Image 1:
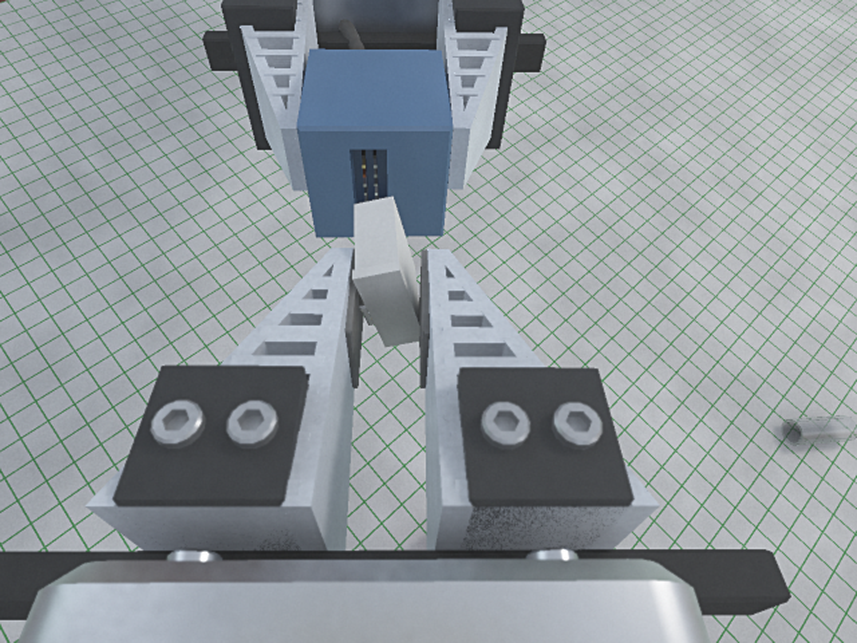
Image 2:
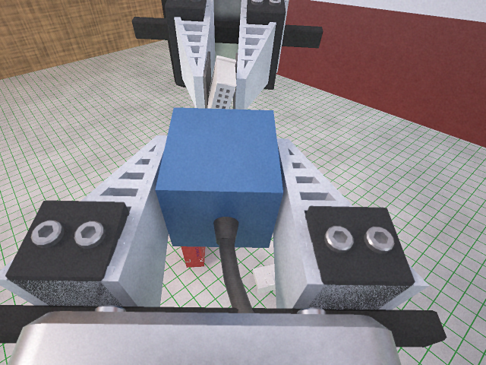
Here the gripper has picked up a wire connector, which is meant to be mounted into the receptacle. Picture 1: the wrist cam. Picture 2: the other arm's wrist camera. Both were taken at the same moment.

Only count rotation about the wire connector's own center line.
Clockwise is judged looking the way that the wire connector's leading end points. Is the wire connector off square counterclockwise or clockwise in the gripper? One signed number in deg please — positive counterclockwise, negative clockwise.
13
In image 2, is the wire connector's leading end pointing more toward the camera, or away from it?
Toward
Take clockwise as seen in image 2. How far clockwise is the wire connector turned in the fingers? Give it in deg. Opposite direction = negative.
13
